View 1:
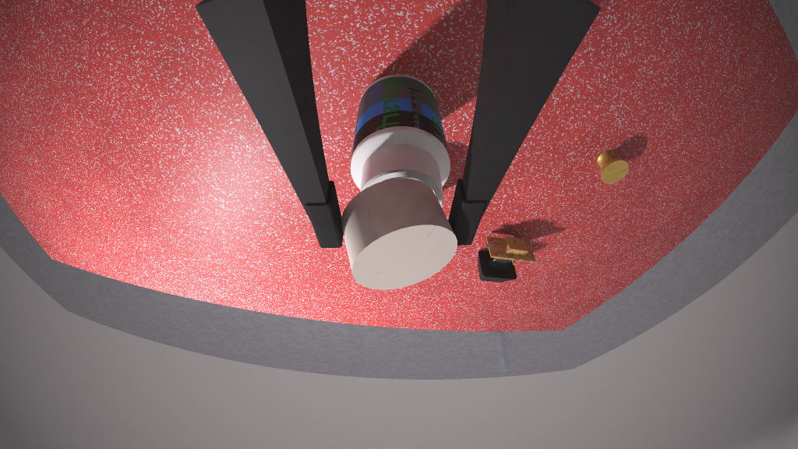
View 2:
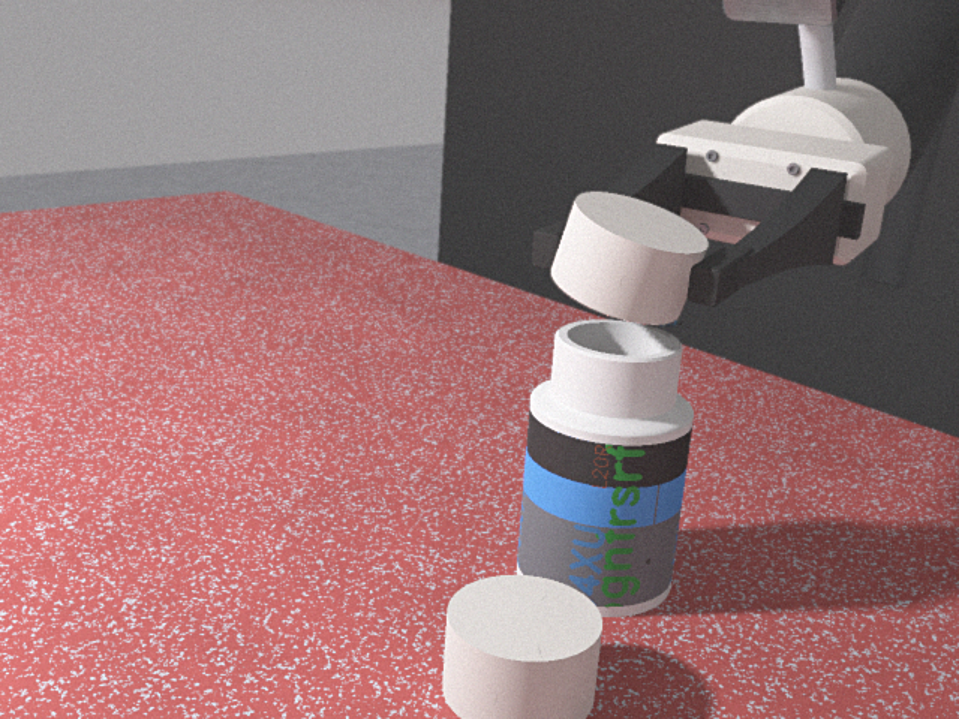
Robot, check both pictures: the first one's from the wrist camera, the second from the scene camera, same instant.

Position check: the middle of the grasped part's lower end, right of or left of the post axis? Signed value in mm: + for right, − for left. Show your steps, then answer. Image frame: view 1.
Leading end at x=389, y=215, post at x=401, y=202
Gap along the axis ≈ 13.7 mm
Pushed straight on, it lands at x=389, y=193
Its miss has a component of 11.8 px left
Scale that way ≈ 2.04 px/mm
Offset = 11.8 / 2.04 = 5.8 mm
So: -5.8

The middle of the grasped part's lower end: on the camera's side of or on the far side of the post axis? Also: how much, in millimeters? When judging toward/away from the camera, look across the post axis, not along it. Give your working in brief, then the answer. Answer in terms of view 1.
View 1: leading end at x=389, y=215, post at x=401, y=202
View 2: leading end at x=615, y=291, post at x=619, y=338
Let g be the gap along the axis, d the offset away from view 1's camera, and s the offset to the right in view 1
s ≈ -5.8 mm
In view 1 it looks 5.9 mm out along the axis: 0.74 g + 0.68 d + 0.02 s = 5.9
In view 2 it looks 15.5 mm out along the axis: 0.95 g - 0.28 d - 0.12 s = 15.5
Solving: g = 13.8 mm, d = -6.1 mm
So: camera's side, 6.1 mm

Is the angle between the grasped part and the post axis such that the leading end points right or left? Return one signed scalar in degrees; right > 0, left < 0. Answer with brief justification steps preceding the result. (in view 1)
Leading end at x=389, y=215
20 mm back along its center line: x=402, y=250
If it were straight, that would be at x=390, y=252
The difference has a component of 12.4 px right
At about 2.4 px/mm, that's 12.4 / 2.4 = 5.2 mm
Its tail end leans asin(5.2 / 20) = 15° that way, so its leading end points left
So: -15

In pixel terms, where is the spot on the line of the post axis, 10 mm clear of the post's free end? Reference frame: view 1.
x=402, y=217

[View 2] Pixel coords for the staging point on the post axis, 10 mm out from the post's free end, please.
x=622, y=309

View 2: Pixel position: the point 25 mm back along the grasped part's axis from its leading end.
x=641, y=223

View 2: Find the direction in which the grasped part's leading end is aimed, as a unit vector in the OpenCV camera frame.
[-0.28, 0.85, 0.45]

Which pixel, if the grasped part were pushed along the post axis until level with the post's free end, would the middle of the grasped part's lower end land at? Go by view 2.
x=611, y=330

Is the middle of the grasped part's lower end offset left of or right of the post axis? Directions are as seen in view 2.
left

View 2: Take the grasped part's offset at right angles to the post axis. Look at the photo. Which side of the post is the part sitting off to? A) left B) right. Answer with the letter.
A
